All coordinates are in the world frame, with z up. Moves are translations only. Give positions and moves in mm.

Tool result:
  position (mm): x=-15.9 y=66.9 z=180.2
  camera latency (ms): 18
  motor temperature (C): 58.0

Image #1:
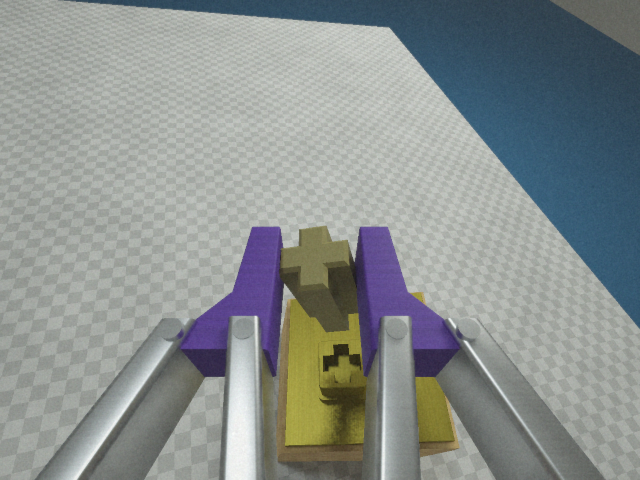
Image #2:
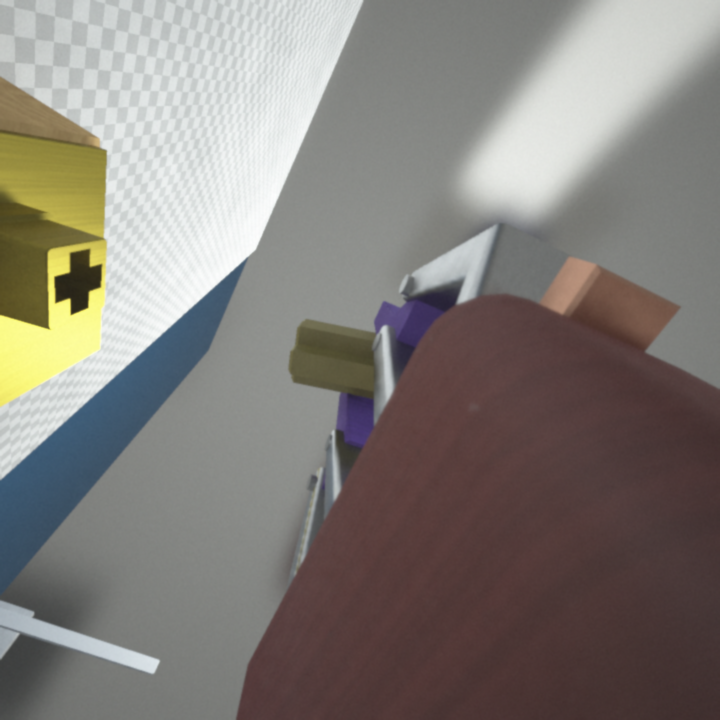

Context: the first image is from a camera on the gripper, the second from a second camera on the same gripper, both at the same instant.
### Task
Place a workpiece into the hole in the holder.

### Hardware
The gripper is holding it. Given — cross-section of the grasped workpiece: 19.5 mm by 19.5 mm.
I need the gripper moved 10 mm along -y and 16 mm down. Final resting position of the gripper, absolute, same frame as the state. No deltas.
x=-15.9 y=56.9 z=164.2
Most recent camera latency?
18 ms
